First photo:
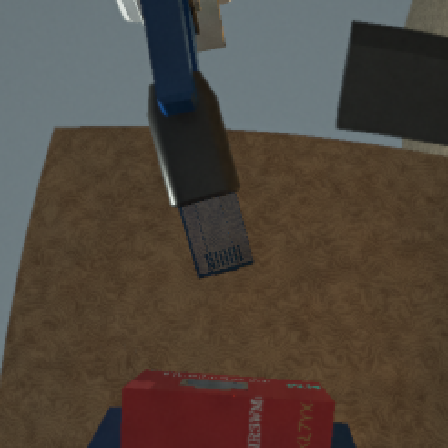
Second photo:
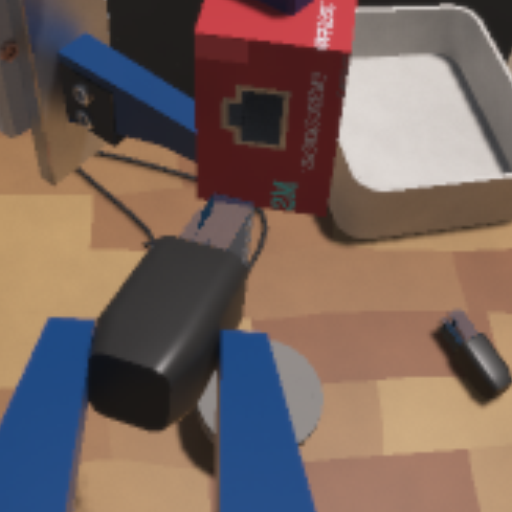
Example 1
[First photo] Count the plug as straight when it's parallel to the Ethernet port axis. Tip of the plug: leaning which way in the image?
Right

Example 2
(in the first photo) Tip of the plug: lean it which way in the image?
Left

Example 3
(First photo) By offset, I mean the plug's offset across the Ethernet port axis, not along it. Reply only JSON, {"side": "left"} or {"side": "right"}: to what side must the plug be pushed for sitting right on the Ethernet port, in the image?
{"side": "left"}

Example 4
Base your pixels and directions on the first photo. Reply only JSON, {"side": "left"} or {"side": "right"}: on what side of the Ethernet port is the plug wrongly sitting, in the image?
{"side": "right"}

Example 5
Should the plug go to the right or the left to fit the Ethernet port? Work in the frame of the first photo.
It should go to the left.

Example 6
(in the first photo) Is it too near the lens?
Yes

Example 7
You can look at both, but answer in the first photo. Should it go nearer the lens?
No

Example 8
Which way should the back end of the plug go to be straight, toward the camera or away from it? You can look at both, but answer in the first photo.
Away from the camera, by 9.8°.

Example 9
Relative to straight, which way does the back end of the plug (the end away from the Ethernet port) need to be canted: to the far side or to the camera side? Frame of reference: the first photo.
Far side
